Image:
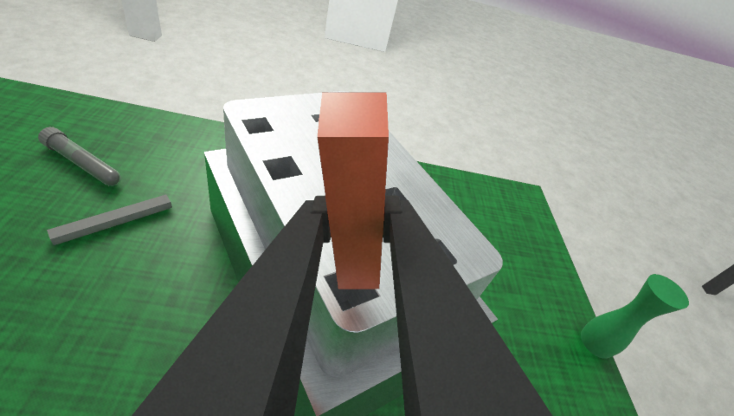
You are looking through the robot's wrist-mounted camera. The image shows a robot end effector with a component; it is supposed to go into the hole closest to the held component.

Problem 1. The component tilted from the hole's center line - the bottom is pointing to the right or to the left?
right

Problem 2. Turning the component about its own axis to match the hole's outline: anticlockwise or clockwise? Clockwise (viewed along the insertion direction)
anticlockwise

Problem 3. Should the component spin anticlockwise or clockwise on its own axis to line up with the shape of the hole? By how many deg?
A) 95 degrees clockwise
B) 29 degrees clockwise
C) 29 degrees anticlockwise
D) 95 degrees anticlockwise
C

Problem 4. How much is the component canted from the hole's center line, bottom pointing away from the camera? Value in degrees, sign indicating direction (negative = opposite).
11

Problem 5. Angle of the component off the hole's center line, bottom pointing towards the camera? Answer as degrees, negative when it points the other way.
-11

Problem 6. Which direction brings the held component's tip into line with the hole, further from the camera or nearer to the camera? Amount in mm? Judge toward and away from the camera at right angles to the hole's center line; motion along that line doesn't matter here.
1.0 mm further

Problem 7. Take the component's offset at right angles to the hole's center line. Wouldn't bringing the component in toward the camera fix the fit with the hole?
No

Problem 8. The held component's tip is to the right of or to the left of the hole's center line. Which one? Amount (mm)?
1.1 mm right

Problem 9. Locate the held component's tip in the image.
[359, 270]

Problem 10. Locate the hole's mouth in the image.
[351, 286]

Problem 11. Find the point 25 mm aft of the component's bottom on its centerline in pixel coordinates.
[358, 244]

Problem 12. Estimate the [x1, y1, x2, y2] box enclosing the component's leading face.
[338, 253, 379, 289]

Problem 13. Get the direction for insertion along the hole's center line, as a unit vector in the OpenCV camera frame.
[-0.21, 0.69, 0.69]

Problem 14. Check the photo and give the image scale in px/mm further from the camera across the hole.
1.6

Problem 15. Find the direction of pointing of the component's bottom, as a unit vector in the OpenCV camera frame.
[0.00, 0.60, 0.80]

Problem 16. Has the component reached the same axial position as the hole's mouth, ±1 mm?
no

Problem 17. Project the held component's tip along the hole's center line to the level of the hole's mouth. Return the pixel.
[353, 288]

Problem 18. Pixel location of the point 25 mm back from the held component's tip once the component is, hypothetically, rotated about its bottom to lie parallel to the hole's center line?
[369, 238]

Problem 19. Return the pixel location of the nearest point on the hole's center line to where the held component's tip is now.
[357, 268]

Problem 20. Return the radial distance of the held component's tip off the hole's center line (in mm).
1.4
